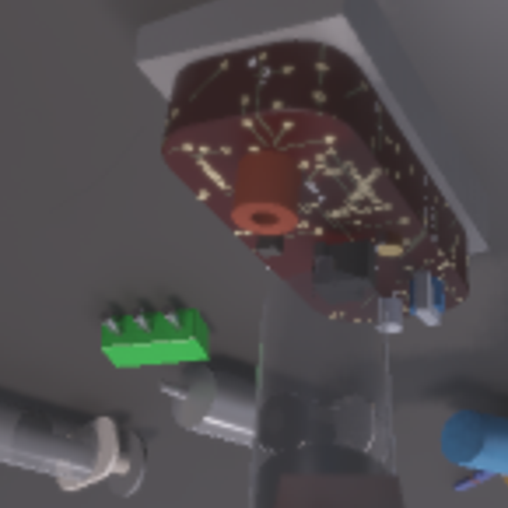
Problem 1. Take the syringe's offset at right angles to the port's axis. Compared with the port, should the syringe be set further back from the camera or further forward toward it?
Further forward
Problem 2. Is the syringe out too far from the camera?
Yes
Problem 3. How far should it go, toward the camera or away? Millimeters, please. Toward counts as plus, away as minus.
+8 mm
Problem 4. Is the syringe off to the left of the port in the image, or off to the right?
It's off to the right.
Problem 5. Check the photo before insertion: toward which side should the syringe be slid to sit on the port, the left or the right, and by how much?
The left, 10 mm
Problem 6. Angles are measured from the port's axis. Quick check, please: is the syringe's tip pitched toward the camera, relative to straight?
No
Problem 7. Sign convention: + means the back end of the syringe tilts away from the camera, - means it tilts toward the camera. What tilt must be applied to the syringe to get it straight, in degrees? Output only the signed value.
+19
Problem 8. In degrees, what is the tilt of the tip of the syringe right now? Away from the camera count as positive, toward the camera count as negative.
+19°
